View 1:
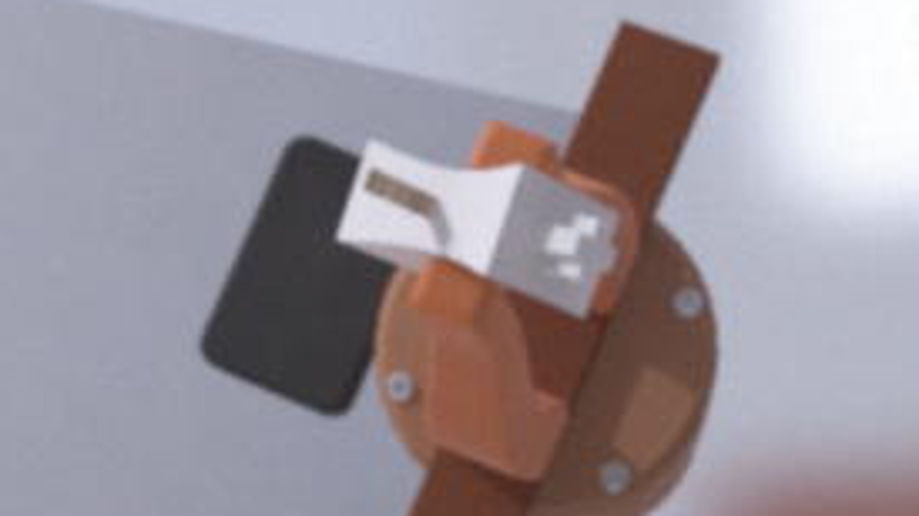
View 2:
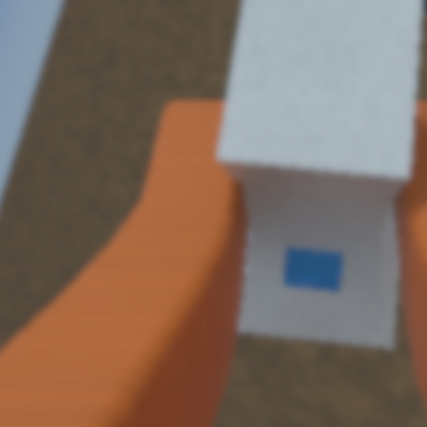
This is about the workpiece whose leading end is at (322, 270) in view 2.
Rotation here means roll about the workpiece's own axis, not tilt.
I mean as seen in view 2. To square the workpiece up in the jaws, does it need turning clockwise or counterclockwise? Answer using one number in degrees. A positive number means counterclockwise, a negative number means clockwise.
6
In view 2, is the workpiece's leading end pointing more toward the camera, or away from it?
away
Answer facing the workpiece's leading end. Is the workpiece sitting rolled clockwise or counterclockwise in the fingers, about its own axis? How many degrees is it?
6° counterclockwise
